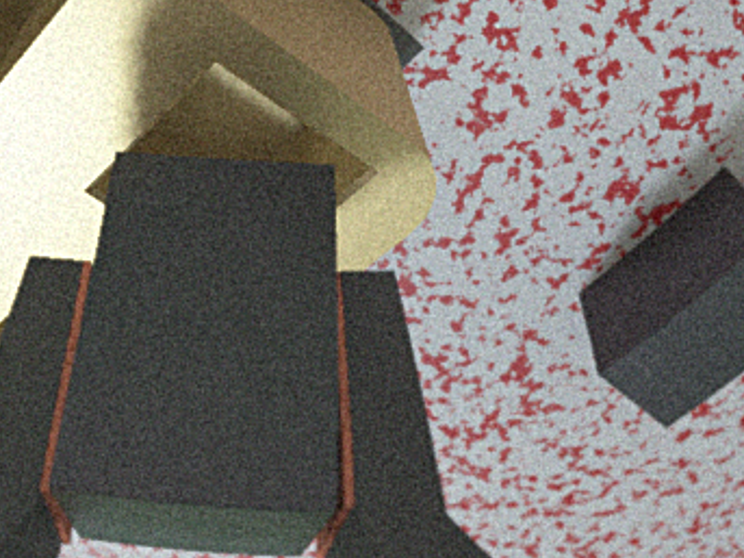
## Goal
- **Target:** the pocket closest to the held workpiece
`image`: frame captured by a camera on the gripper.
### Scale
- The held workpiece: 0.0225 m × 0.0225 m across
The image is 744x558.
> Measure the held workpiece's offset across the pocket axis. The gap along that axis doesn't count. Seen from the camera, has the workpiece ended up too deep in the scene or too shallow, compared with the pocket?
Too shallow

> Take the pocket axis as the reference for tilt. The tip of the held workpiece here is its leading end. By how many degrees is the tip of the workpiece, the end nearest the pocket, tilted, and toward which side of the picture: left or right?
2° to the right

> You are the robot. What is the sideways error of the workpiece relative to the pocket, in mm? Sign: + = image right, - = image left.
-0.8 mm

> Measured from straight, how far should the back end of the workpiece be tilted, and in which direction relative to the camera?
14°, toward the camera
